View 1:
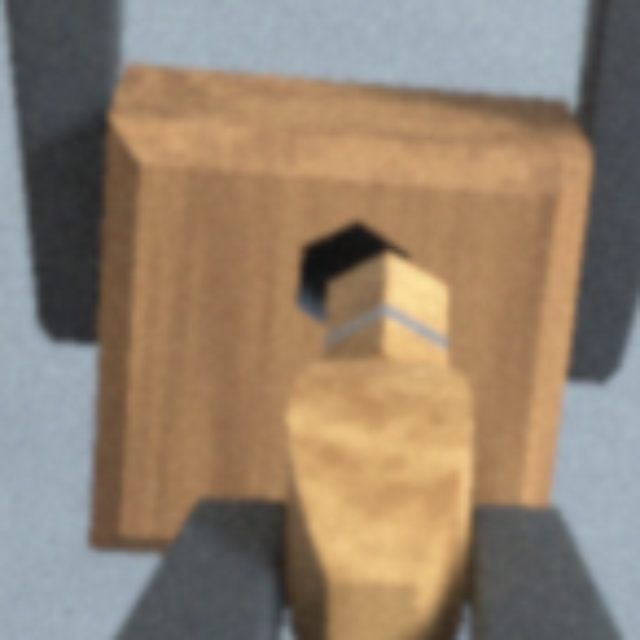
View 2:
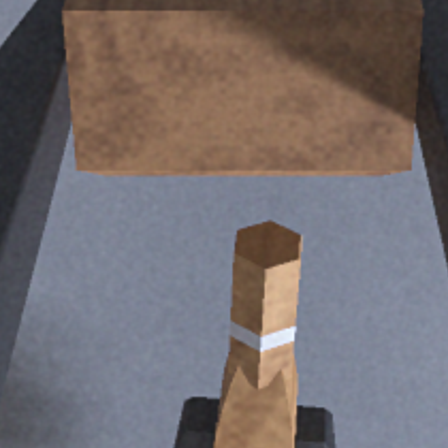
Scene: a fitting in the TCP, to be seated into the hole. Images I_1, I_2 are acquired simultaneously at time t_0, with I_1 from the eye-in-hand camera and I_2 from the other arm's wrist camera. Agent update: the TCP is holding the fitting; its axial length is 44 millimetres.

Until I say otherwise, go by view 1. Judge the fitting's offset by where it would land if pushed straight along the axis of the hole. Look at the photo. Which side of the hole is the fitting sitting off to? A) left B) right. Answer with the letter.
B
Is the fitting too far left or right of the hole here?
right
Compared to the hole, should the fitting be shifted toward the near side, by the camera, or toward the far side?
Toward the far side, 1 mm.
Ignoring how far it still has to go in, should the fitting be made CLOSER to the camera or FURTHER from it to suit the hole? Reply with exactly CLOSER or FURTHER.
FURTHER
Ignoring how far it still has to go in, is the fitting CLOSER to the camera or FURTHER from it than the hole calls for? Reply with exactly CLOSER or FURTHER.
CLOSER
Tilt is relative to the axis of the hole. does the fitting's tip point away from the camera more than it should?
no
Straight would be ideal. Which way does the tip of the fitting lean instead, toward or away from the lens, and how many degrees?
Toward the lens, 2°
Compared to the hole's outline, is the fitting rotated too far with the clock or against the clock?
against
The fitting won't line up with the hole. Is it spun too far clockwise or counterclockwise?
It's spun 4° too far counterclockwise.
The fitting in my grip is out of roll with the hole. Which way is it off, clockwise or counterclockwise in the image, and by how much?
Counterclockwise, by 4°.
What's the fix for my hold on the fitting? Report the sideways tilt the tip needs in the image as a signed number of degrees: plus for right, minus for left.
-3°
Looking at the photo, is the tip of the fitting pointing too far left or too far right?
It's pointing too far right.
